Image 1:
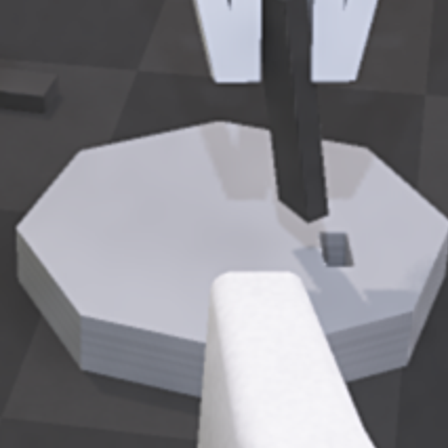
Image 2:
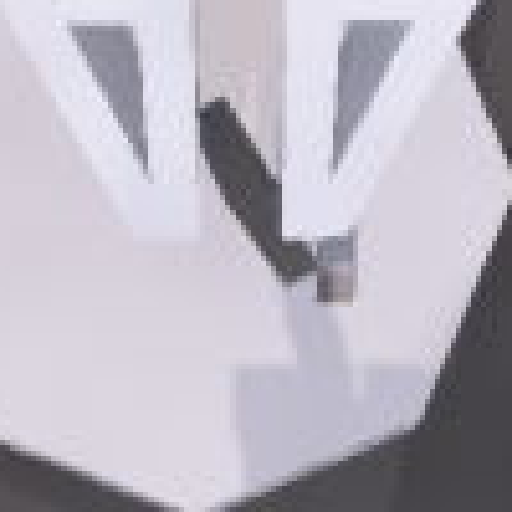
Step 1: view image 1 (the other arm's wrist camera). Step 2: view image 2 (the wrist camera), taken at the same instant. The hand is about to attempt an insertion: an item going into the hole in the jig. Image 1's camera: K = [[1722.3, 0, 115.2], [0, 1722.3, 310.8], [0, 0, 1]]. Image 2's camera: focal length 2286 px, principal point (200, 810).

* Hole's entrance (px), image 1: (336, 248)
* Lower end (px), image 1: (303, 207)
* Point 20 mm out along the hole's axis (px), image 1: (348, 99)
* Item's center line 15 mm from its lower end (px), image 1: (290, 94)
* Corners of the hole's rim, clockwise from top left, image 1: (318, 232), (346, 231), (354, 265), (325, 266)
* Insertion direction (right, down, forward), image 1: [0.00, 0.82, 0.57]
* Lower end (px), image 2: (284, 238)
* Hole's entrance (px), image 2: (334, 255)
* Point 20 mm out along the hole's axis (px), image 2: (345, 201)
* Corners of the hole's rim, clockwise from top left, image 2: (313, 209), (355, 208), (356, 301), (314, 302)
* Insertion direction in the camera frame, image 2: [0.02, -0.04, 1.00]
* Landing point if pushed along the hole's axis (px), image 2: (282, 253)
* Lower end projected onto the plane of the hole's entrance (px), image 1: (300, 248)
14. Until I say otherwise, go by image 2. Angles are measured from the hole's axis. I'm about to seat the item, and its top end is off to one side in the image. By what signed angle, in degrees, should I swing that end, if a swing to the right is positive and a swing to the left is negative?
9°
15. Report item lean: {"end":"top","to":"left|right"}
{"end":"top","to":"left"}
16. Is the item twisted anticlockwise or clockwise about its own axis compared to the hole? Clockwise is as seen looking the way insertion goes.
Anticlockwise
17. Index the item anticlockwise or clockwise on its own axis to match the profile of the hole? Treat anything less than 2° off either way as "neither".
Clockwise
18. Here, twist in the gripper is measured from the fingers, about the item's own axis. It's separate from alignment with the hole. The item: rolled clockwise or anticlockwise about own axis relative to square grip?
Anticlockwise
